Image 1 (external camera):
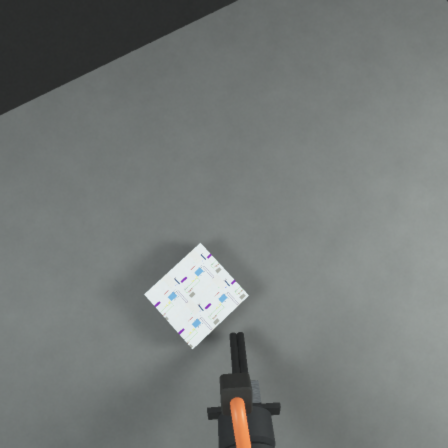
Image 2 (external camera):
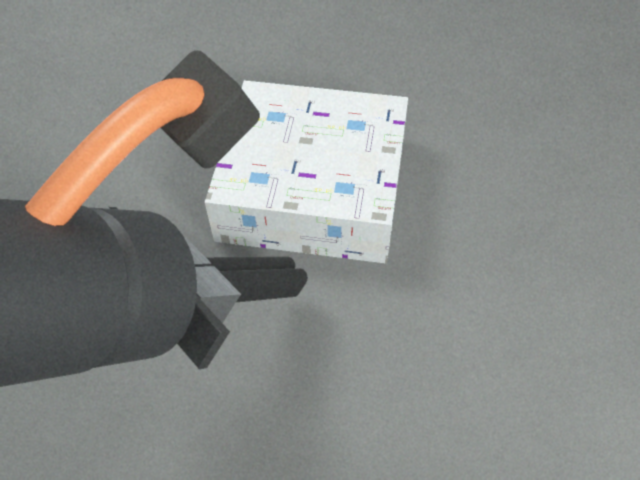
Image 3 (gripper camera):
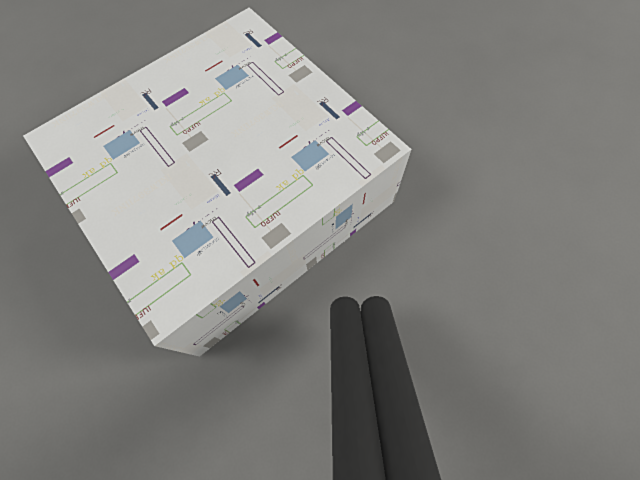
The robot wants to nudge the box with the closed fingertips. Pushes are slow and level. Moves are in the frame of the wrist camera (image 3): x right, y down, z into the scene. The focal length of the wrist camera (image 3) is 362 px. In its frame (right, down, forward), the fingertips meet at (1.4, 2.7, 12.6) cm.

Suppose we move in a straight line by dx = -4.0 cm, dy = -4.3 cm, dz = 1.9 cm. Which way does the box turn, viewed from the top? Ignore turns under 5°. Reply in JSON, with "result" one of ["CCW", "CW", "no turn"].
{"result": "no turn"}

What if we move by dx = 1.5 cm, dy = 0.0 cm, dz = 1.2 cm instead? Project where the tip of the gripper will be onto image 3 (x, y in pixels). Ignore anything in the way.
(395, 310)

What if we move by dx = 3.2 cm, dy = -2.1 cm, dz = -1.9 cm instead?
(474, 260)
